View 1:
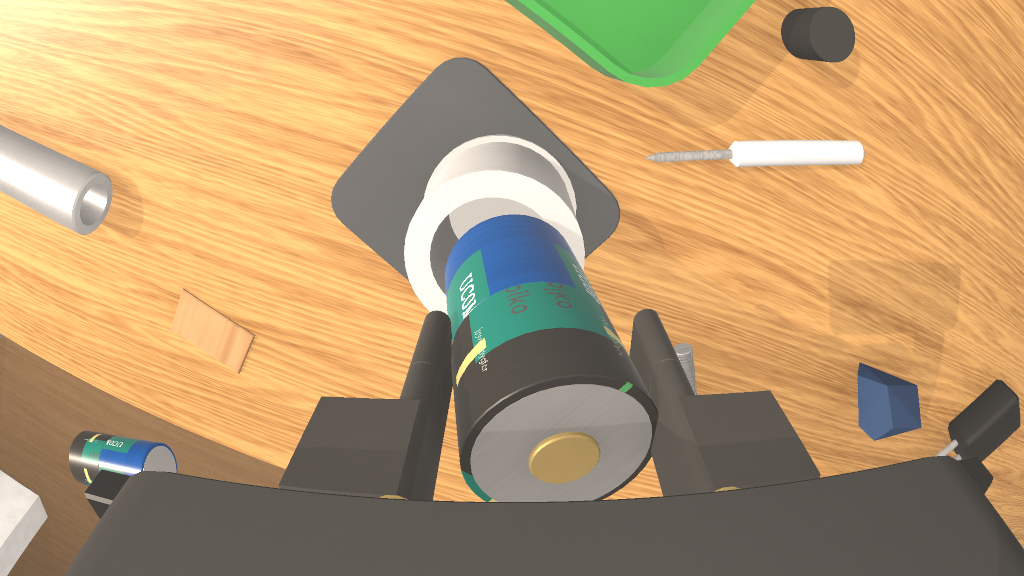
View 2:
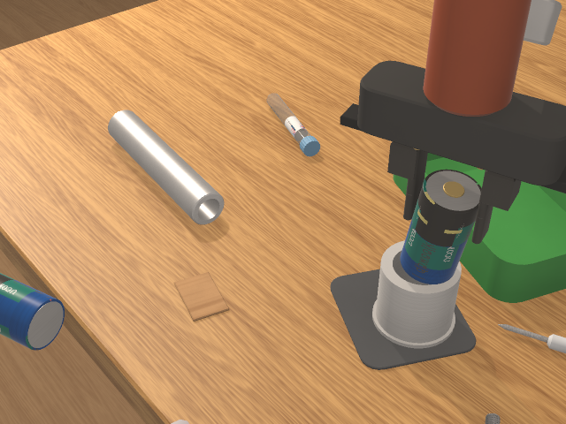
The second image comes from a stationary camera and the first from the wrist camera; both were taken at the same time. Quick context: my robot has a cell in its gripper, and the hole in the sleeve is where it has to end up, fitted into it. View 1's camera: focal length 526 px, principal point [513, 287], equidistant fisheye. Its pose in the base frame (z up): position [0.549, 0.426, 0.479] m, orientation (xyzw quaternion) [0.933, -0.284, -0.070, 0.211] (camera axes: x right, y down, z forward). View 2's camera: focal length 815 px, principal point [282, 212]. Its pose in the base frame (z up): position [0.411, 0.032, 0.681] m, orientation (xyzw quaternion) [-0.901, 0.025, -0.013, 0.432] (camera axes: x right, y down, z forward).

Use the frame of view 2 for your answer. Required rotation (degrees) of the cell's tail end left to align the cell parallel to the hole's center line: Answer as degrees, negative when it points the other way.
+7
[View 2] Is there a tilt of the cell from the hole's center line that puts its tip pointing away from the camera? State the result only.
Yes
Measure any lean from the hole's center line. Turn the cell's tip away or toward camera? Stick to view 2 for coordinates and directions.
toward
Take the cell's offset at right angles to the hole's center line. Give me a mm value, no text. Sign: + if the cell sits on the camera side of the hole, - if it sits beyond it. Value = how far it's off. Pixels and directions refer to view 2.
2.9
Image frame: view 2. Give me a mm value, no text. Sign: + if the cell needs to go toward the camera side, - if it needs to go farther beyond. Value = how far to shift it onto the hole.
-2.9
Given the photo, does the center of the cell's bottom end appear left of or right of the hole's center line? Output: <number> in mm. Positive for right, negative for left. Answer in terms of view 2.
+3.7
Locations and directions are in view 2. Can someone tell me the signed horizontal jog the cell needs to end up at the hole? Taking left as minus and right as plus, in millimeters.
-3.7 mm
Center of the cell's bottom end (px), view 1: [510, 274]
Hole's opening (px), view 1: [493, 259]
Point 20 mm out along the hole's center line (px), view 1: [490, 293]
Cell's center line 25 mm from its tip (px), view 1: [526, 329]
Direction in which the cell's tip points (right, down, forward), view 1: [-0.14, -0.49, 0.86]
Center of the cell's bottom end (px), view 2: [427, 262]
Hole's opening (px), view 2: [420, 265]
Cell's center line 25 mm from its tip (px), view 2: [437, 234]
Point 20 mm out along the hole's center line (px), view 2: [424, 240]
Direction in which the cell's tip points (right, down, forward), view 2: [-0.10, 0.68, 0.73]
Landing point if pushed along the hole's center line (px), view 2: [426, 269]
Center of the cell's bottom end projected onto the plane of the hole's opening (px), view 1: [510, 265]
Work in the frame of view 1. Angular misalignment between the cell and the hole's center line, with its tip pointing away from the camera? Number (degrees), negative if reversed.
-4
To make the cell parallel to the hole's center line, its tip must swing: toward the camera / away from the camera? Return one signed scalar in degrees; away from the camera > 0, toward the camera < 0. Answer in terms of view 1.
+4
